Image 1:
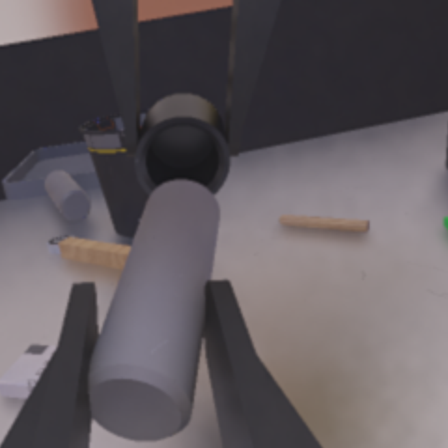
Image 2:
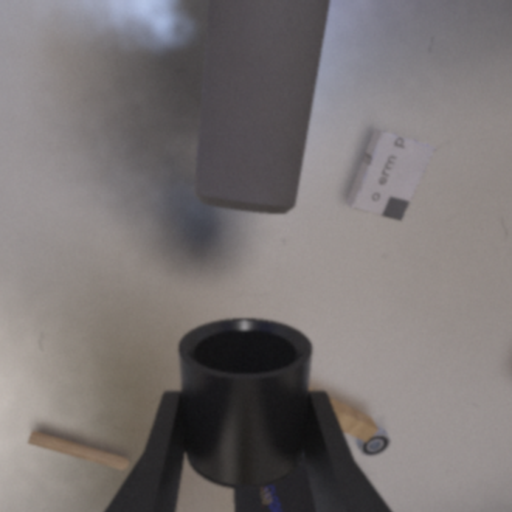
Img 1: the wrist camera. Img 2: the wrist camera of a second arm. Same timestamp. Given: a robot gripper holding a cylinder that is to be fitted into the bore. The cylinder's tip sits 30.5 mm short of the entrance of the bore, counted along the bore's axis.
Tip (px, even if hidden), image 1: [183, 210]
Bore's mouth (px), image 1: [182, 163]
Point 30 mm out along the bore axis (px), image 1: [182, 200]
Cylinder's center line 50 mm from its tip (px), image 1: [153, 330]
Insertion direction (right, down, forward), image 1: [0.08, -0.51, 0.86]
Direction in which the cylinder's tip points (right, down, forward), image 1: [0.21, -0.59, 0.78]
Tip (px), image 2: [243, 207]
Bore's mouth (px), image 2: [245, 344]
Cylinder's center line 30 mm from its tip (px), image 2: [265, 34]
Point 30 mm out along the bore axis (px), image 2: [246, 212]
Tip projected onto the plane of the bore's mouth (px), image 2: [242, 339]
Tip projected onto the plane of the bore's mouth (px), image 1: [183, 171]
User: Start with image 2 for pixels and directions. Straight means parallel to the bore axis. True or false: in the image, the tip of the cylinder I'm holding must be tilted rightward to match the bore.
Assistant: True
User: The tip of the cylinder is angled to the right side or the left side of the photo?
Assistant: It is angled to the left side.
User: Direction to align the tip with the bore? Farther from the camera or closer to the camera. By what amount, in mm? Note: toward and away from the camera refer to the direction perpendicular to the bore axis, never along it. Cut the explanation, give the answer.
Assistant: Closer, 2.7 mm
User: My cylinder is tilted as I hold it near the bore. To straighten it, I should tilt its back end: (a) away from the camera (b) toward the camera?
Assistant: b
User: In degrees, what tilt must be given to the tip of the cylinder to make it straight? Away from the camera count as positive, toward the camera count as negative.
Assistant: +6°
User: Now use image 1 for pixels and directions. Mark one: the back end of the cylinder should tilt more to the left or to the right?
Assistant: right
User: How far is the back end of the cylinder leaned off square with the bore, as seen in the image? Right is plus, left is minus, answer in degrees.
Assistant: -7°
